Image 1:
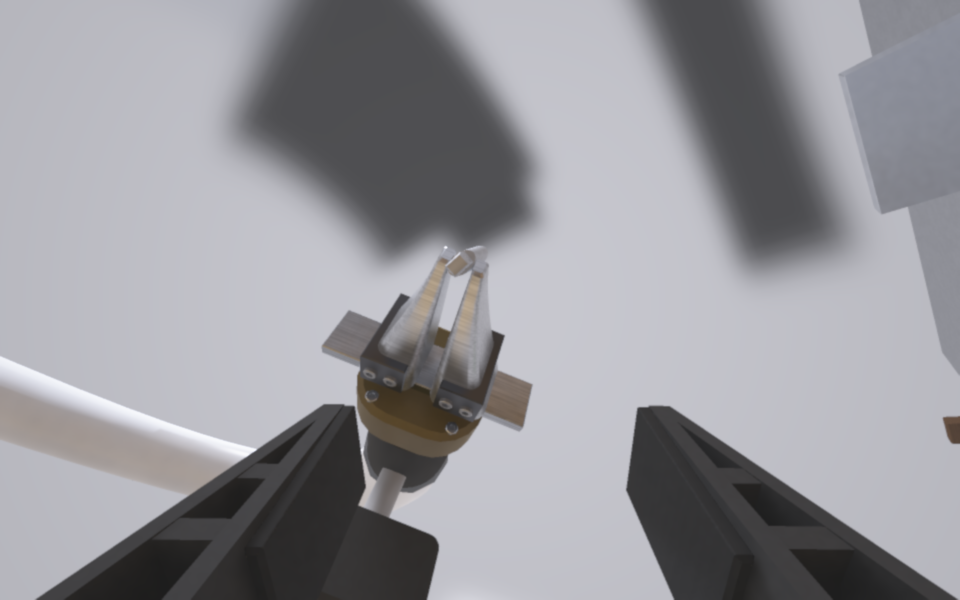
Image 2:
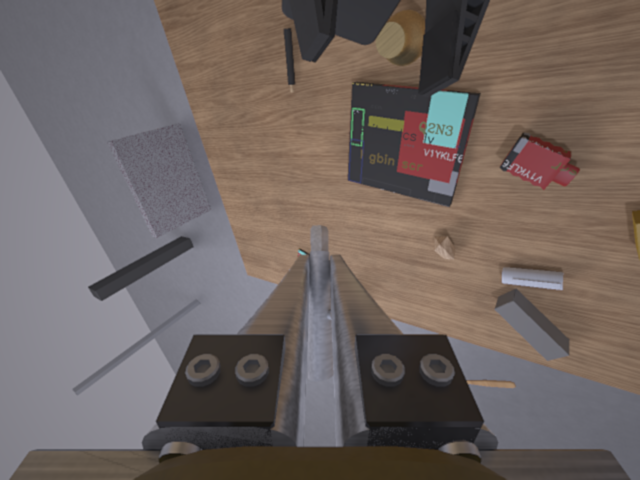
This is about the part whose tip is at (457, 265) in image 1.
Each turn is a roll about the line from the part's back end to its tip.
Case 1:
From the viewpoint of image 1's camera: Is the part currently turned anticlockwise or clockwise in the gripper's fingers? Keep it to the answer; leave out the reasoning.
clockwise
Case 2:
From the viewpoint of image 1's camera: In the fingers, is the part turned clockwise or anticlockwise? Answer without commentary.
clockwise
